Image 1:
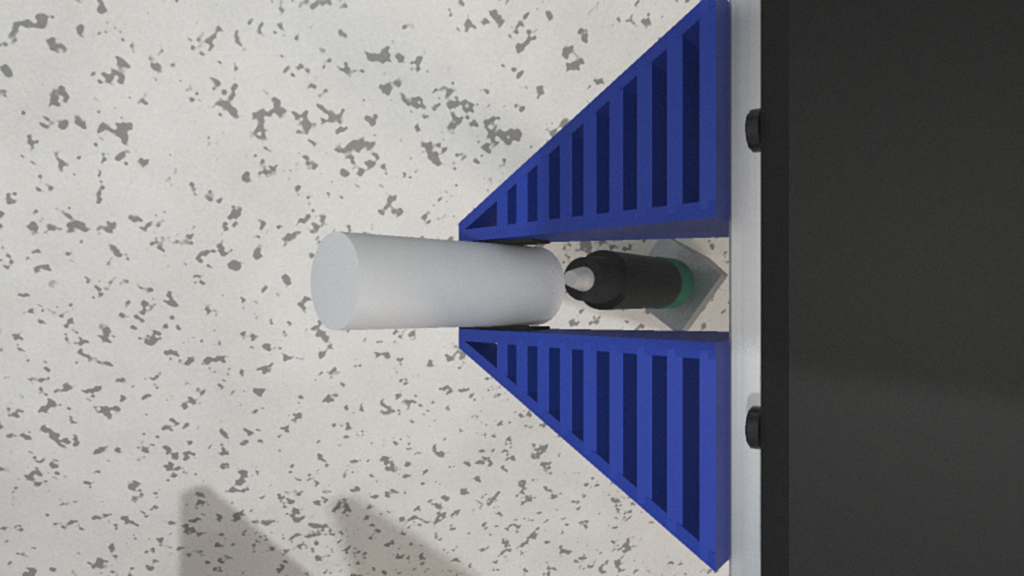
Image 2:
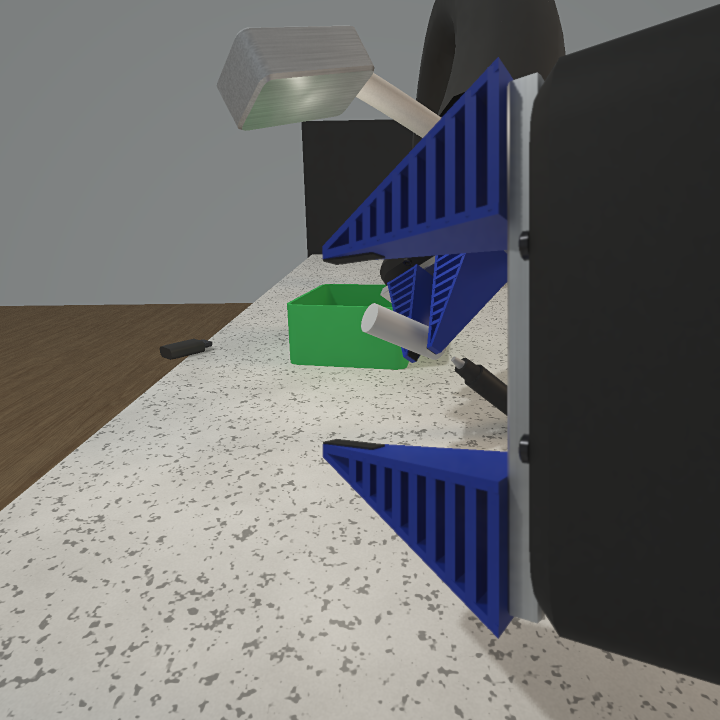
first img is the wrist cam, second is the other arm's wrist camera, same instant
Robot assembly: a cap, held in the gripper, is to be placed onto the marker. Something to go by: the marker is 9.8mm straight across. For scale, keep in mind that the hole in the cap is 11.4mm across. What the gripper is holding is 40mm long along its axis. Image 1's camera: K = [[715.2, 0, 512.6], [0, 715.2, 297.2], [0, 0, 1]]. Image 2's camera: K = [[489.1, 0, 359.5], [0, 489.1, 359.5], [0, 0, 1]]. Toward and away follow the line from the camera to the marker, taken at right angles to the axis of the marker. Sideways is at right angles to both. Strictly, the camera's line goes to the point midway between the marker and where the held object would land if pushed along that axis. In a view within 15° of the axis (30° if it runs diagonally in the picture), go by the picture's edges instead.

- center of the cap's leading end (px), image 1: (537, 286)
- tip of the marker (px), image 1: (570, 278)
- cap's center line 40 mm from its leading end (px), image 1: (335, 280)
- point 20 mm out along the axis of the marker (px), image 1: (516, 275)
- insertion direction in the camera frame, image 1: [0.52, 0.00, 0.85]
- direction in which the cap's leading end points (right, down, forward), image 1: [0.73, 0.01, 0.68]
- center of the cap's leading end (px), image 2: (438, 346)
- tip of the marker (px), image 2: (453, 358)
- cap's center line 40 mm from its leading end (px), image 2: (369, 317)
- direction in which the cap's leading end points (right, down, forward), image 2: [0.84, 0.31, 0.44]
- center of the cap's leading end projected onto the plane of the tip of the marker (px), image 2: (454, 359)
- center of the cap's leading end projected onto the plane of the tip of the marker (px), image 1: (566, 286)
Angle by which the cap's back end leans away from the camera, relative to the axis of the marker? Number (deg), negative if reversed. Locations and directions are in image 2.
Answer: -9
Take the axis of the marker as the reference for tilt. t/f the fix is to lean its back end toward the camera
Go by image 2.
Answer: false
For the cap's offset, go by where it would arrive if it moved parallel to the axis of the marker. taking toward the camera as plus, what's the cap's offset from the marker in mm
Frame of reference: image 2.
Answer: +2 mm
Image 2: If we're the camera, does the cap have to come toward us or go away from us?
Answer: away from us
